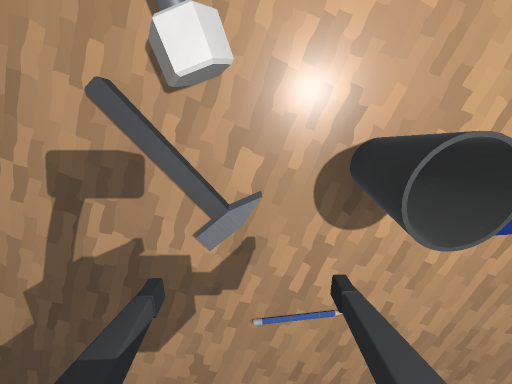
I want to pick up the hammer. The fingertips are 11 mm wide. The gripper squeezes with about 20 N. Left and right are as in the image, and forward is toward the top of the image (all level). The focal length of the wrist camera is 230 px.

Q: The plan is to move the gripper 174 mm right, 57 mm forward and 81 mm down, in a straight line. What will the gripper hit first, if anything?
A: The cup

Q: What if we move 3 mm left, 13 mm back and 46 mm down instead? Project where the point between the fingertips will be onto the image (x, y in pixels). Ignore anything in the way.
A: (245, 258)

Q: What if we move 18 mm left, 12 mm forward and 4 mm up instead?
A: (215, 273)

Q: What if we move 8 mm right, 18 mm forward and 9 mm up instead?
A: (264, 269)
